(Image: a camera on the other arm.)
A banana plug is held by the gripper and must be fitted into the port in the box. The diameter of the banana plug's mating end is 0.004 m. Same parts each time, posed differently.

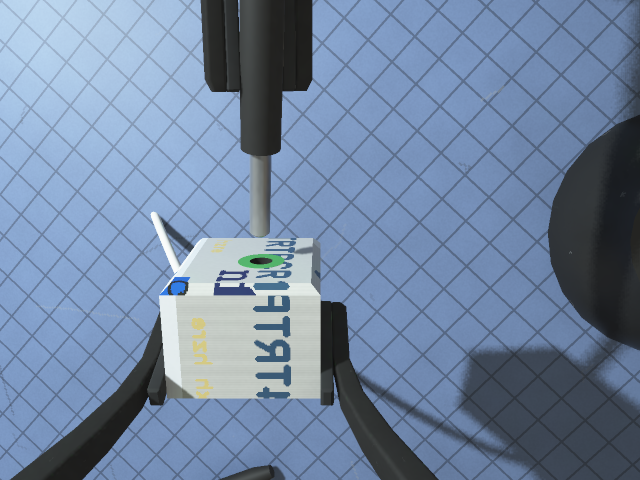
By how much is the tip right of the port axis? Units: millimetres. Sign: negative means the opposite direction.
-0.1
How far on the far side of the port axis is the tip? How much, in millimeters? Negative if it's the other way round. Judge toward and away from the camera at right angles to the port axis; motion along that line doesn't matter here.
1.1

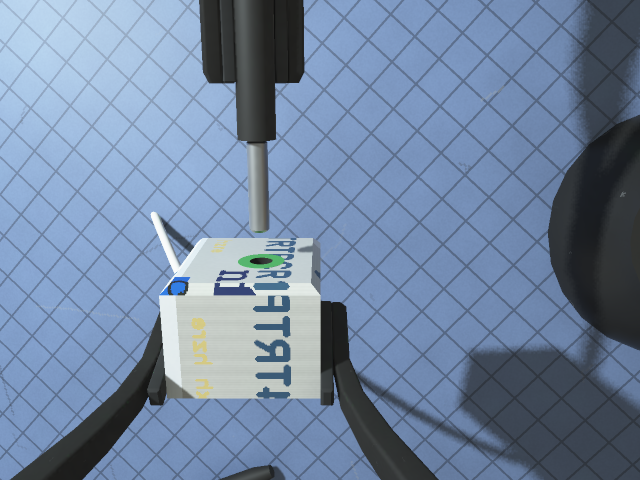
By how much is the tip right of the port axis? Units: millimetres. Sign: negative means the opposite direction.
-0.2
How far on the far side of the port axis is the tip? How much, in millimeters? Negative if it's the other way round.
1.3

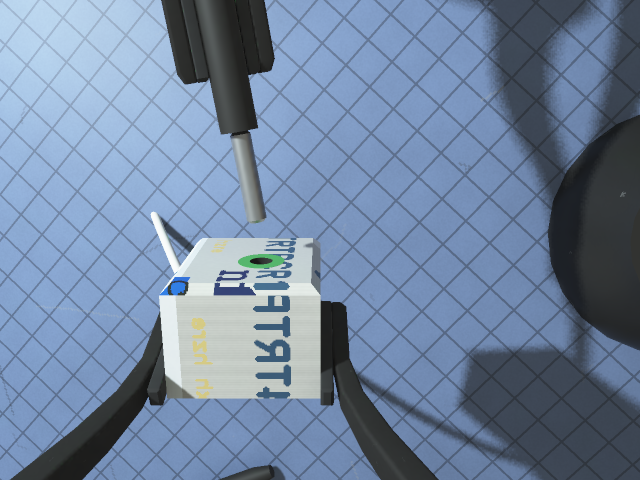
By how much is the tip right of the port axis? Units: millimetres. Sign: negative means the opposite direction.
-0.5
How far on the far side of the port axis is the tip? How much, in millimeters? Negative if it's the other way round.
2.9

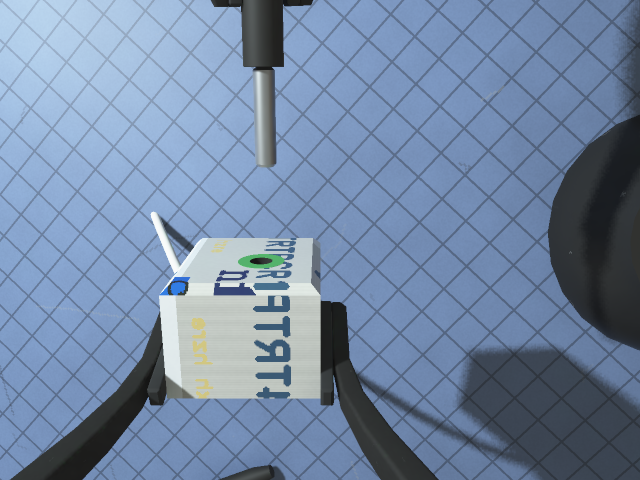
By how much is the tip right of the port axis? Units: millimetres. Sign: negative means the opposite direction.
1.4
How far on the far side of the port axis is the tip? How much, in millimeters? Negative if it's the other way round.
-1.0

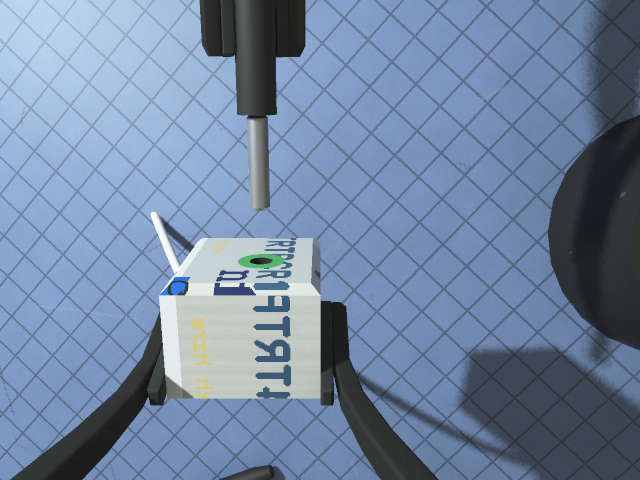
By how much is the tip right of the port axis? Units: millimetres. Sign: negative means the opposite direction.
0.0
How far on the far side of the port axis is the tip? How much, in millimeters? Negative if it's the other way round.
0.0

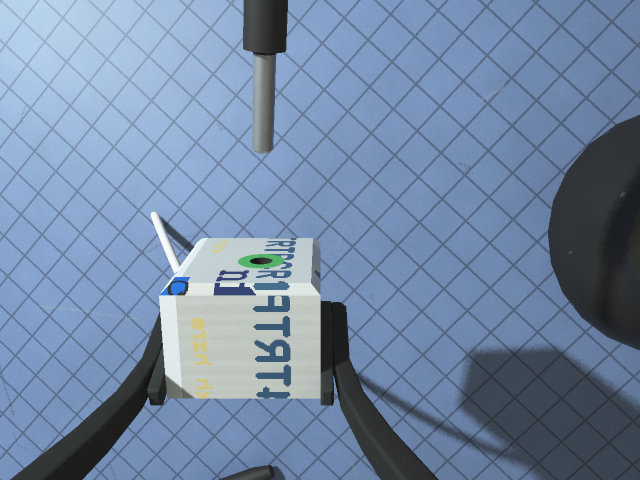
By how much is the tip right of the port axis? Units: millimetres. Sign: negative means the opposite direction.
0.8
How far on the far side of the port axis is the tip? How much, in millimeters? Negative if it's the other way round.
-2.7

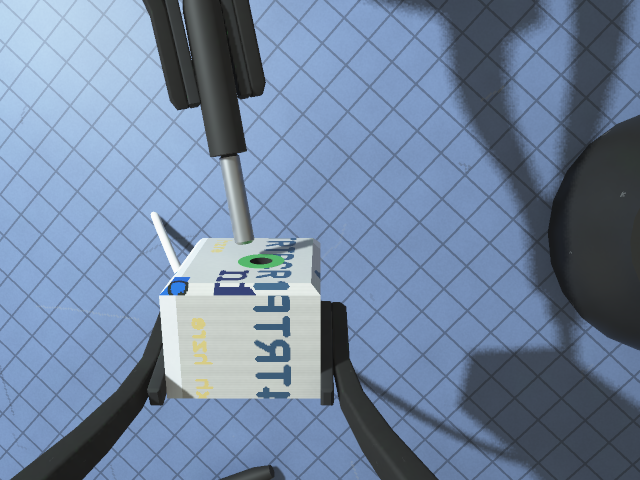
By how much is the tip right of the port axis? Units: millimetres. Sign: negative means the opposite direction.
-3.1
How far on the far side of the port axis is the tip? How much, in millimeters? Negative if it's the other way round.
2.6
